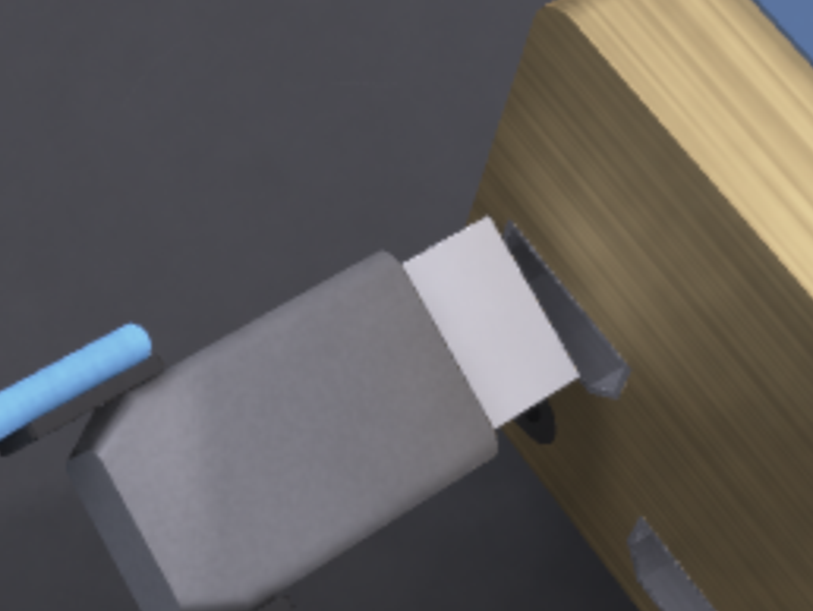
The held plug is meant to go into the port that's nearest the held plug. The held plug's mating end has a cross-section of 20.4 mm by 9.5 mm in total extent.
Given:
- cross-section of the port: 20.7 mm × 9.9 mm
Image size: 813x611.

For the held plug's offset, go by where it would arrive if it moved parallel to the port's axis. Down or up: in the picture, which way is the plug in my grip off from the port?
up
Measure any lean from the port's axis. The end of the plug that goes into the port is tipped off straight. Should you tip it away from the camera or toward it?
toward
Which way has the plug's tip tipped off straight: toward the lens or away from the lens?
Away from the lens, by 8°.
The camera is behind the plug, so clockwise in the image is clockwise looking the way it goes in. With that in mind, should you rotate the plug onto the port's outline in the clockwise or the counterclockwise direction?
Rotate it in the counterclockwise direction.
